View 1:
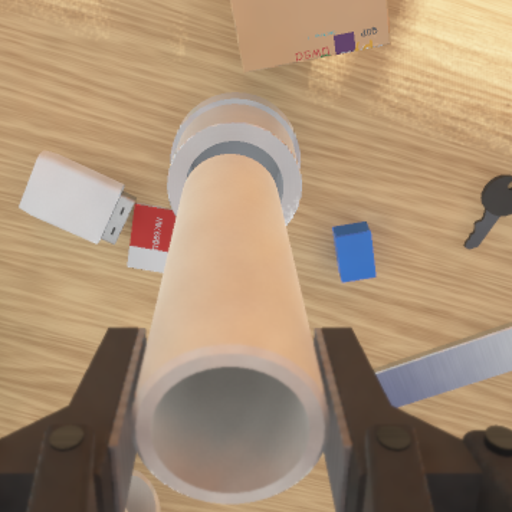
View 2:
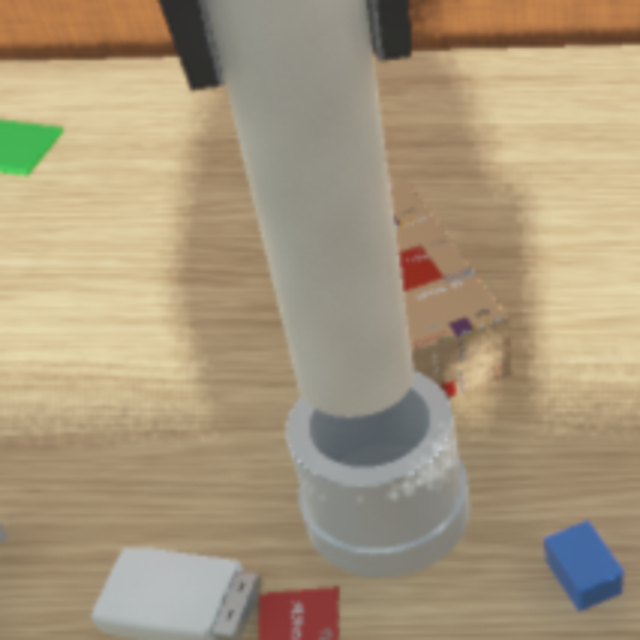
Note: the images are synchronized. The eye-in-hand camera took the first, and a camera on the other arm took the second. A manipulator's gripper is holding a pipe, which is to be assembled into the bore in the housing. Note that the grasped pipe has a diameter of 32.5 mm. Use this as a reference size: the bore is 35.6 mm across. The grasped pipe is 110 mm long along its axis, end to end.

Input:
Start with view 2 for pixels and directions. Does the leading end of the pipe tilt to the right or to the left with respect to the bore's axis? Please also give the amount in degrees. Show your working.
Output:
Leading end at (355, 376)
50 mm back along its center line: (326, 216)
If it were straight, that would be at (322, 221)
The difference has a component of 4.4 px to the right
At about 4.14 px/mm, that's 4.4 / 4.14 = 1.1 mm
Its rear end leans asin(1.1 / 50) = 1° that way, so its leading end points to the left
=> Left, 1 degree

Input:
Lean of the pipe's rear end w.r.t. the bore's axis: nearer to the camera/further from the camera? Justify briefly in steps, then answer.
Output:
If it were straight, the pipe would be seen about 48° from end-on
It's seen about 50° from end-on
Its rear end leans 50 - 48 = 2° further from the camera, so its leading end points nearer to the camera
=> Further

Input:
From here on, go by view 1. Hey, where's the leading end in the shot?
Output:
(230, 200)

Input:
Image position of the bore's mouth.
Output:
(234, 188)

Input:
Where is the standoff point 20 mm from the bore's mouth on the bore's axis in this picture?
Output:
(233, 209)

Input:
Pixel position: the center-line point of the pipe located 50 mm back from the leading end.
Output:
(230, 267)

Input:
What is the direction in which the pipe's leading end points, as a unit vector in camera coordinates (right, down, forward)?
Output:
[0.00, -0.37, 0.93]

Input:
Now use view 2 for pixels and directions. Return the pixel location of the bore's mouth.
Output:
(369, 421)

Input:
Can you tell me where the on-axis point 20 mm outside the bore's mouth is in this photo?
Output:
(358, 370)

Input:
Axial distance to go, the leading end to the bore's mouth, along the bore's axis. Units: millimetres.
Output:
16.2 mm

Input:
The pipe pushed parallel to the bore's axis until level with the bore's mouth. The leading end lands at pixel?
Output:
(364, 418)

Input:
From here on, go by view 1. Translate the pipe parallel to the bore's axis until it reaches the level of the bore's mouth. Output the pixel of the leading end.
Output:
(231, 184)

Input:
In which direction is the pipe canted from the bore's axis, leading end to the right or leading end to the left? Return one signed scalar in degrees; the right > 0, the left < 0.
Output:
-1

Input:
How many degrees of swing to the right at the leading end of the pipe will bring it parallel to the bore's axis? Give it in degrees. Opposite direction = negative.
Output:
1
